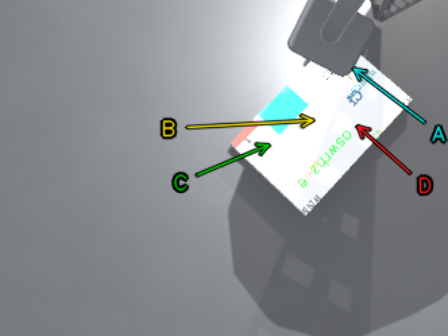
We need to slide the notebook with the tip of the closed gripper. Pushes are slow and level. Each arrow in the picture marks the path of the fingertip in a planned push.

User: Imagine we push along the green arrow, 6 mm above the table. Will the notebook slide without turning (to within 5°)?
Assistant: Yes
